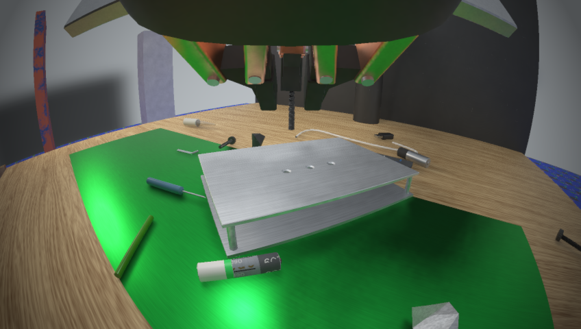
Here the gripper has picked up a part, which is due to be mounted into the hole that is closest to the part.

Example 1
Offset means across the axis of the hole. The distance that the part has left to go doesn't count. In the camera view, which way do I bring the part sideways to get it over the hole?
To the left

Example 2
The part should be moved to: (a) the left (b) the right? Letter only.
a
